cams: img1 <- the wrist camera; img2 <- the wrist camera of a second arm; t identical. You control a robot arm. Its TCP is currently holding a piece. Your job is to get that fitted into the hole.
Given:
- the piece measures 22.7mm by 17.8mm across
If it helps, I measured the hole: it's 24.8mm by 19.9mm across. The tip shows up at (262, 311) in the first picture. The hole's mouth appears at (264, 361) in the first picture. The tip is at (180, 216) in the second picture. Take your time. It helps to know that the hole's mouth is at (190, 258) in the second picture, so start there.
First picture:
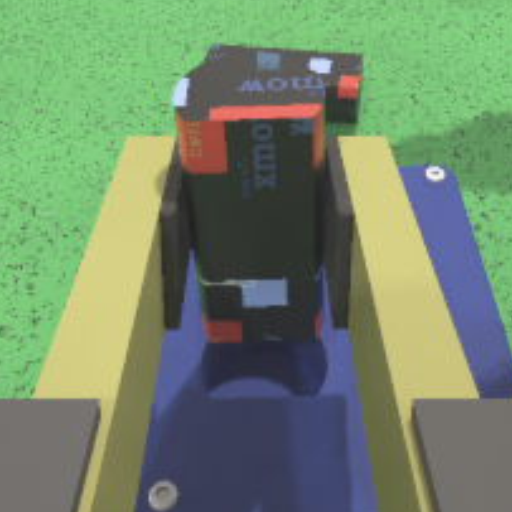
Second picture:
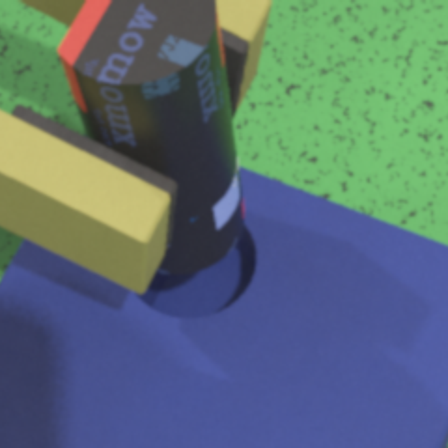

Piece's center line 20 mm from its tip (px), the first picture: (257, 233)
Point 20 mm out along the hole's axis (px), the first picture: (259, 293)
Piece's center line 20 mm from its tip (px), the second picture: (163, 146)
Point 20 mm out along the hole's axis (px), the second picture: (176, 198)
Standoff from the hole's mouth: 14.9 mm
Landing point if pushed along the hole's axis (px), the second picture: (190, 260)
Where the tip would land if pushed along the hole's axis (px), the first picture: (265, 361)

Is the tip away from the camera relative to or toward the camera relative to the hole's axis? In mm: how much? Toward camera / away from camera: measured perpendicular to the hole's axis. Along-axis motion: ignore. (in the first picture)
0.1 mm away

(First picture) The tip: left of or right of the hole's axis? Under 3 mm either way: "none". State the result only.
none
